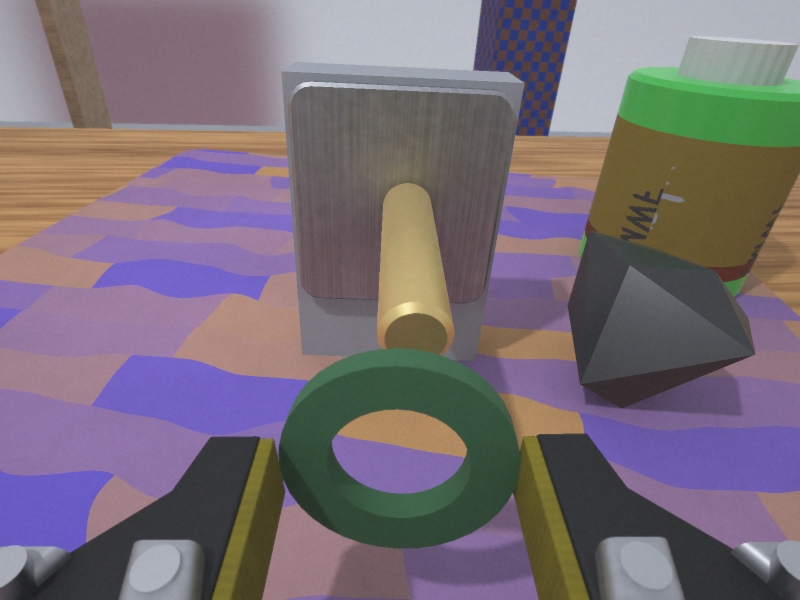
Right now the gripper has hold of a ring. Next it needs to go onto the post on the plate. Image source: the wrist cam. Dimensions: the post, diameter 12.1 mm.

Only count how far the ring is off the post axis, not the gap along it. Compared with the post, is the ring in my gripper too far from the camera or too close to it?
It's too far from the camera.
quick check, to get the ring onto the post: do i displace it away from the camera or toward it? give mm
toward the camera, 10.3 mm
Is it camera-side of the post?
No.
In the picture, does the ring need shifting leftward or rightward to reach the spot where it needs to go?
It needs shifting rightward.
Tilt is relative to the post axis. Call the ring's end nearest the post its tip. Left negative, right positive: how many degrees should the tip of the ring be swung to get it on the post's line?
-2°
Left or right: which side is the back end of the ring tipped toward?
Left
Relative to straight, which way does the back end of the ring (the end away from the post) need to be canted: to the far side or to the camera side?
Far side
